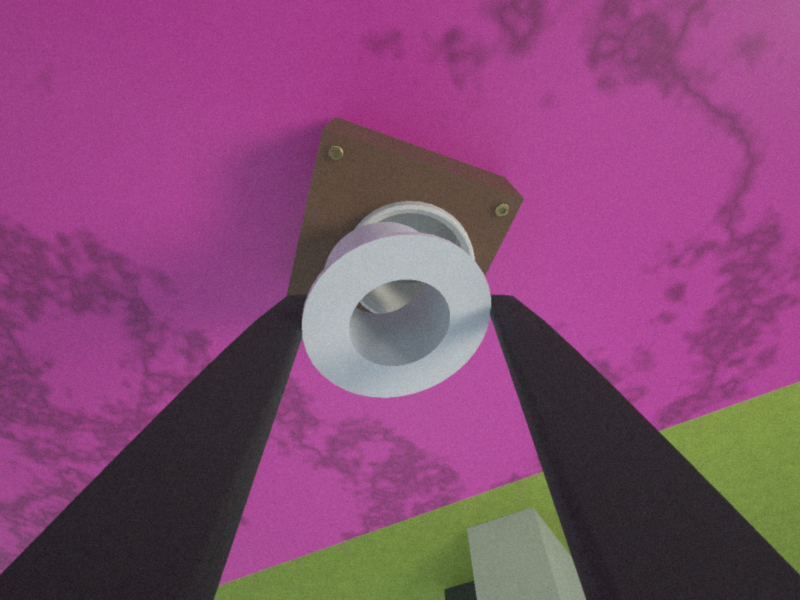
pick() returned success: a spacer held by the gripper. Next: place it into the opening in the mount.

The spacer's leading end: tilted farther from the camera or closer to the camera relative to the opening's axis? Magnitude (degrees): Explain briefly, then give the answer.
Leading end at [382, 277]
20 mm back along its center line: [394, 308]
If it were straight, that would be at [379, 310]
The difference has a component of 0.9 px closer to the camera
At about 2.9 px/mm, that's 0.9 / 2.9 = 0.3 mm
Its back end leans asin(0.3 / 20) = 1° that way, so its leading end points farther from the camera
Answer: farther, 1°
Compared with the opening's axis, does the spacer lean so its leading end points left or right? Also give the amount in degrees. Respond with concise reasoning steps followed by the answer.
Leading end at [382, 277]
20 mm back along its center line: [394, 308]
If it were straight, that would be at [379, 310]
The difference has a component of 14.5 px right
At about 3.45 px/mm, that's 14.5 / 3.45 = 4.2 mm
Its back end leans asin(4.2 / 20) = 12° that way, so its leading end points left
Answer: left, 12°
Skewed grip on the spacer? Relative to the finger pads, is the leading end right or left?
left
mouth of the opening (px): [409, 269]
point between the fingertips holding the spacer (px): [400, 299]
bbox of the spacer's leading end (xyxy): [323, 222, 438, 326]
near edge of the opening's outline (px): [411, 215]
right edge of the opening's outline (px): [464, 270]
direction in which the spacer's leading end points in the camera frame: [-0.21, -0.50, 0.84]
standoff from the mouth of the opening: 6.7 mm
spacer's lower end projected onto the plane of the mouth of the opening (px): [383, 268]
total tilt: 12°
